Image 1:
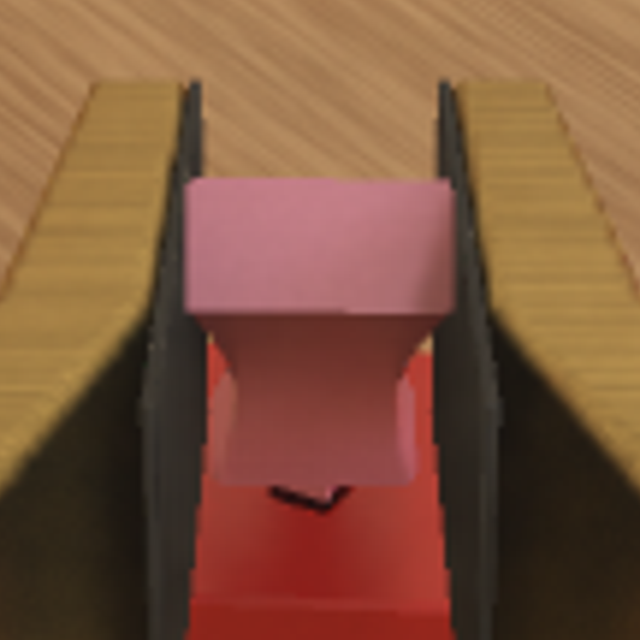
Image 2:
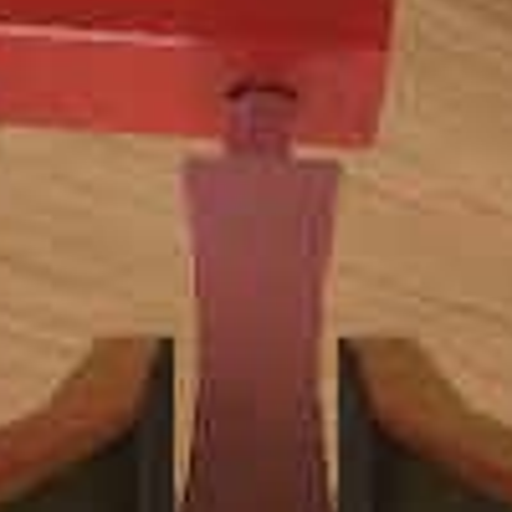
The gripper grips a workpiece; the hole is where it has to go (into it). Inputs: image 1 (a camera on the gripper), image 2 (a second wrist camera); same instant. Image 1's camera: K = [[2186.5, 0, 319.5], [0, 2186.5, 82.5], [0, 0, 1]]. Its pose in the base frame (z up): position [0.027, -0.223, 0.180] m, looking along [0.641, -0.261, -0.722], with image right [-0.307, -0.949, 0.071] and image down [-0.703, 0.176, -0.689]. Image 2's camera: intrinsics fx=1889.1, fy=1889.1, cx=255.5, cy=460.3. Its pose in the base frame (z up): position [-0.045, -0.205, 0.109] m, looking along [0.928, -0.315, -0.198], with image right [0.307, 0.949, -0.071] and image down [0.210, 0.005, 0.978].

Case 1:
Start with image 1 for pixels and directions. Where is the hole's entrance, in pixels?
[311, 470]

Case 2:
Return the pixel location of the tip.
[312, 460]

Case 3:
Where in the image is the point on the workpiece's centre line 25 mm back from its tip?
[315, 380]

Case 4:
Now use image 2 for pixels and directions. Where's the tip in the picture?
[261, 111]

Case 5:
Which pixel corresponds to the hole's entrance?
[262, 98]

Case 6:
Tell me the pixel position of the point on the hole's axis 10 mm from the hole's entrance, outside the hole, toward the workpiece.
[255, 200]

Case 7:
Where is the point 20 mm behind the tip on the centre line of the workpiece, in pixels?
[259, 278]

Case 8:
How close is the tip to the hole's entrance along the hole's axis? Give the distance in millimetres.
1 mm

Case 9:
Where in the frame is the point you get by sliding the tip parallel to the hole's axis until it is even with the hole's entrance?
[262, 98]

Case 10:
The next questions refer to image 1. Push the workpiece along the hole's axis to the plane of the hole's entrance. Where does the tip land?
[311, 470]

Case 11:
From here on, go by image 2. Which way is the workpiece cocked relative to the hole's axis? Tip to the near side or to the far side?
far side

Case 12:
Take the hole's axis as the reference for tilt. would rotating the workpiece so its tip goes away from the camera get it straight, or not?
no

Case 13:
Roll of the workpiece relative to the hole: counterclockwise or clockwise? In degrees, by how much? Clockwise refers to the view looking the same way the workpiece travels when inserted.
1° counterclockwise

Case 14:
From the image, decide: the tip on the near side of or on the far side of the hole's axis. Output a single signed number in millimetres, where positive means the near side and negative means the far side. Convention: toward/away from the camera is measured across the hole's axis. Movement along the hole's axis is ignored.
0

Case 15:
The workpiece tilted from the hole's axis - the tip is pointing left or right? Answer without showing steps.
left

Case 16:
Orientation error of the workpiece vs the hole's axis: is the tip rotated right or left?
left
